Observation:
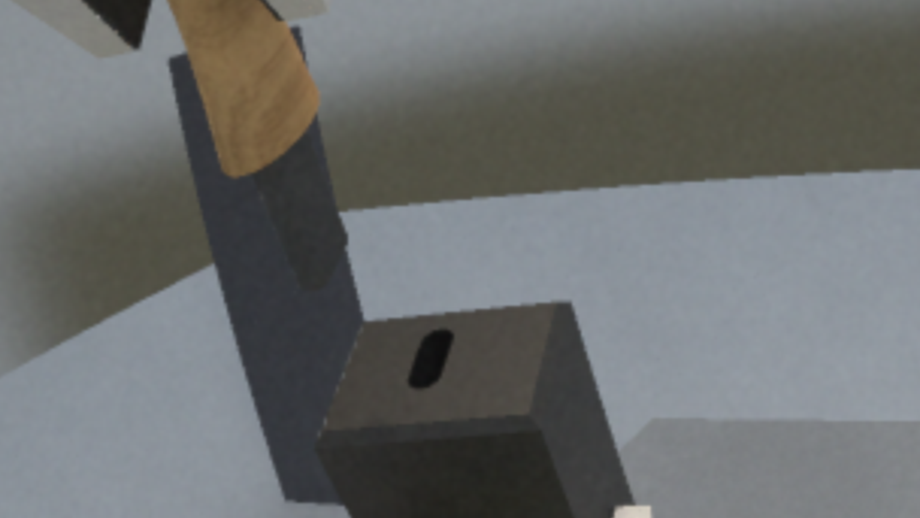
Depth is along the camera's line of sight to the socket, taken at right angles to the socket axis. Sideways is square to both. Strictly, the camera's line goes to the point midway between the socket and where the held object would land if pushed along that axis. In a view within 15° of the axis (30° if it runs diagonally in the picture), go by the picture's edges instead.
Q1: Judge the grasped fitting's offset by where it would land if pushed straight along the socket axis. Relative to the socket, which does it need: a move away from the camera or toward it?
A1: away
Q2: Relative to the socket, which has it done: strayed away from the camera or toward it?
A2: toward
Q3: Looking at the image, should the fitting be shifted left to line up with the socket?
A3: No
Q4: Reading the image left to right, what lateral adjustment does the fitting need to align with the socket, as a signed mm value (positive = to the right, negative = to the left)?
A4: +6.4 mm
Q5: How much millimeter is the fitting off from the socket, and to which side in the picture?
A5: 6.4 mm to the left
